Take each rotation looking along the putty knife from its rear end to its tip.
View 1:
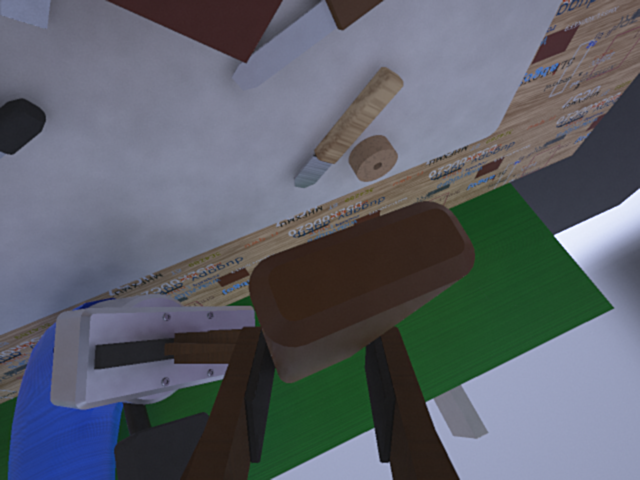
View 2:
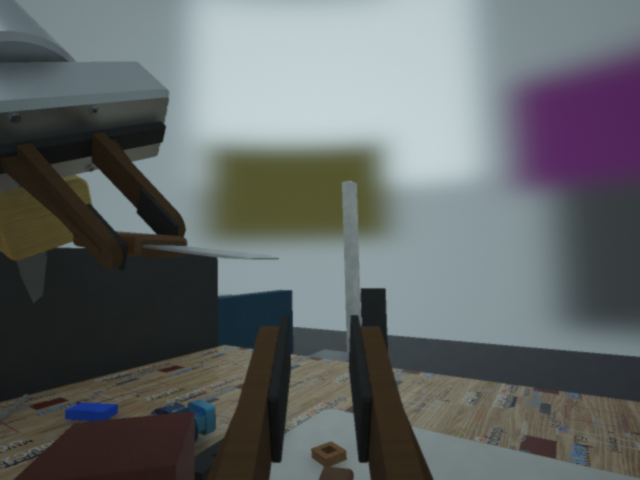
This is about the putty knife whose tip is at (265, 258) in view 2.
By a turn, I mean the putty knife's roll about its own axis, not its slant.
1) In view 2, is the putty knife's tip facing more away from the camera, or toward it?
Toward
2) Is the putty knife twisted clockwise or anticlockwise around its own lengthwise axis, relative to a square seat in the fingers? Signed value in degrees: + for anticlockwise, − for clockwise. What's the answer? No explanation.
23
